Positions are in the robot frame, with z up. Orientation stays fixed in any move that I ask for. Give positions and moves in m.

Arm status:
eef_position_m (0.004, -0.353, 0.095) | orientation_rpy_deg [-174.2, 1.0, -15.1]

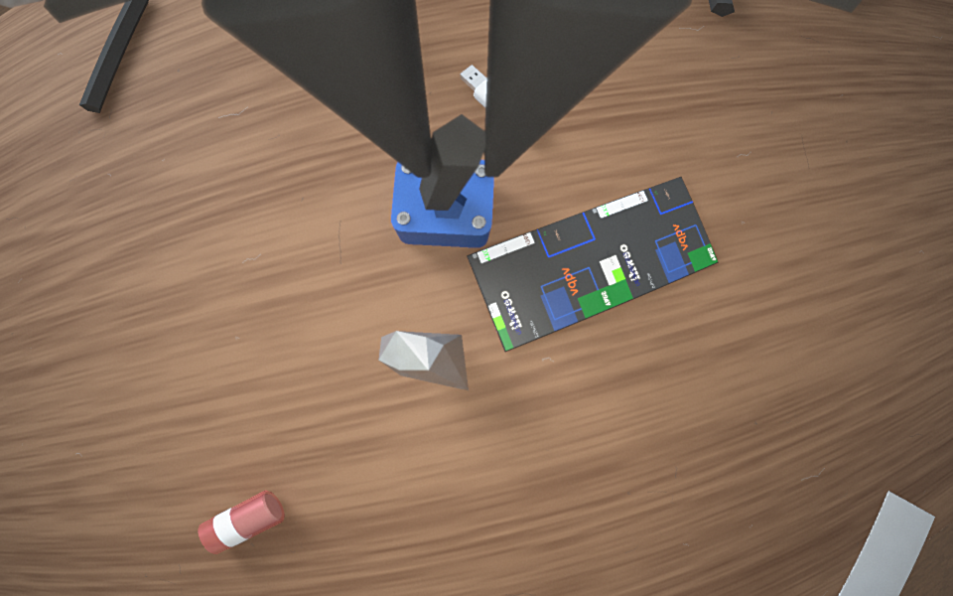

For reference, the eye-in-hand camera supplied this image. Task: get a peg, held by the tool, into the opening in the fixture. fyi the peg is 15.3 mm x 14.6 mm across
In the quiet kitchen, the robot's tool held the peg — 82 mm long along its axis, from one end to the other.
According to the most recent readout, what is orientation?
[-174.2, 1.0, -15.1]
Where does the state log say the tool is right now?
(0.004, -0.353, 0.095)
